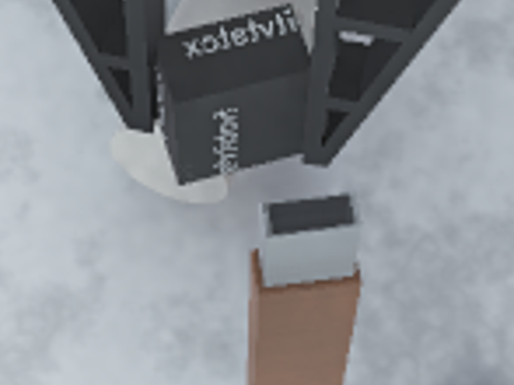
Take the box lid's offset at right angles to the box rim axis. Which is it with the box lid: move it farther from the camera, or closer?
Move it closer to the camera, 5 mm.
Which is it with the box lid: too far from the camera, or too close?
Too far from the camera, 5 mm.
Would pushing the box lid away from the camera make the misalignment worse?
Yes
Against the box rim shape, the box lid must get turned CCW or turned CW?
CW
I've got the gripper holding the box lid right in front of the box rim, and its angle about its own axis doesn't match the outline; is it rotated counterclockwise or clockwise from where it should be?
It's rotated 9° counterclockwise from where it should be.
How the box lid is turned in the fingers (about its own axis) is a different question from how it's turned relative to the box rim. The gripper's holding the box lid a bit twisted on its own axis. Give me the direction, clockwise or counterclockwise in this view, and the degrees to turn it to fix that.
Clockwise, 29°
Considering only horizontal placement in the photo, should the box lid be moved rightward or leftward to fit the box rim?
It should be moved rightward.
